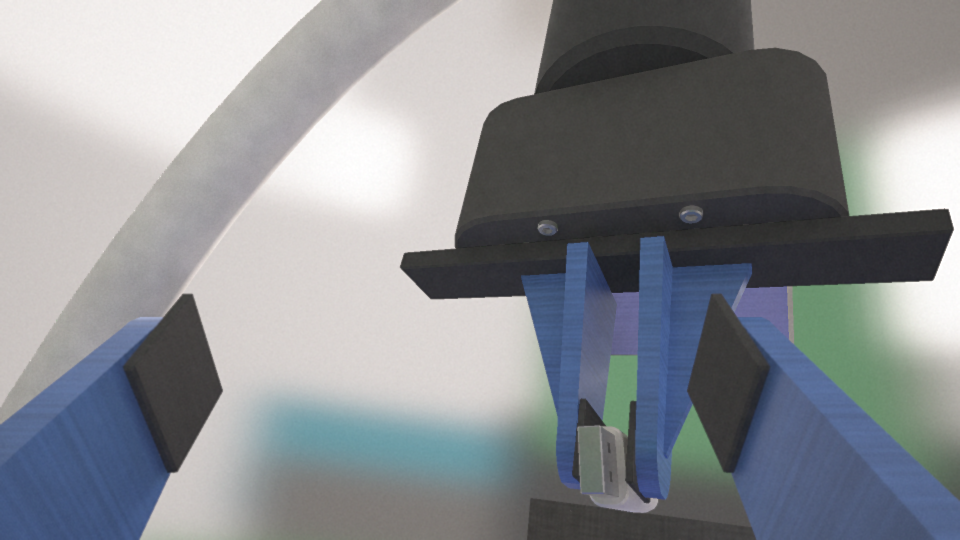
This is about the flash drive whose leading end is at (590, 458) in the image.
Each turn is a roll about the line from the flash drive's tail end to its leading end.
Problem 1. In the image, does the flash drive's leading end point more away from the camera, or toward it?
toward

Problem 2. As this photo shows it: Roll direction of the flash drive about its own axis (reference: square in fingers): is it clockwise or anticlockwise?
anticlockwise

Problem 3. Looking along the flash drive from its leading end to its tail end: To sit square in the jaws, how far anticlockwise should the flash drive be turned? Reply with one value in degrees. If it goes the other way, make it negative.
-6
